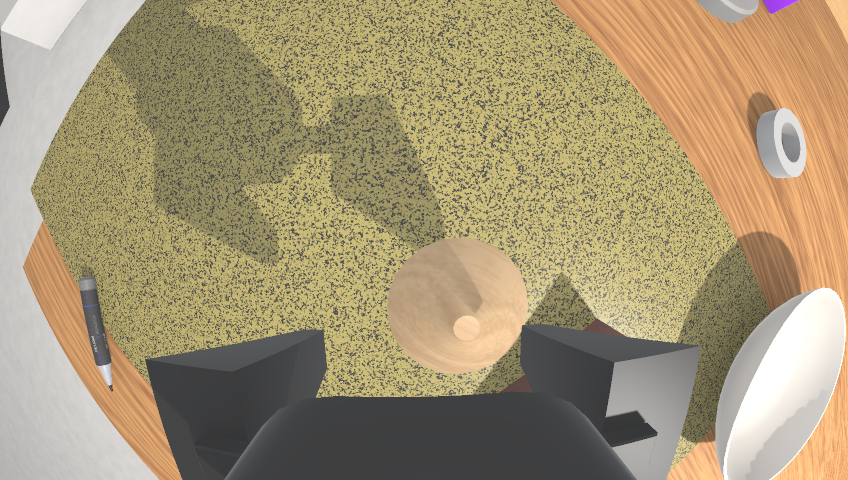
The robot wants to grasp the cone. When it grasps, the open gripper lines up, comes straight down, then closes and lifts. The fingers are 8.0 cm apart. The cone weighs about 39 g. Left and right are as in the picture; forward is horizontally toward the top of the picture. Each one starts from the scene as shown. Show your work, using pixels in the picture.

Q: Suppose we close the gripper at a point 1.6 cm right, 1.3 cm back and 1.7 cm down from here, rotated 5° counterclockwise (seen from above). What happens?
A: Open fingertips: (372, 370) and (543, 349)
Their height above the table: 4.0 cm
Way in: clear.
Between the pads: nothing. They close 0.6 cm short of it.
Answer: The fingers miss it, and close on air.

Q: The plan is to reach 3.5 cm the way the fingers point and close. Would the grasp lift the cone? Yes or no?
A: Open fingertips: (342, 324) and (502, 320)
Their height above the table: 2.2 cm
Way in: clear.
The fingers overlap it by 1.3 cm from their tips.
They meet a corner or a slope.
That's too steep for friction to hold.
Answer: No
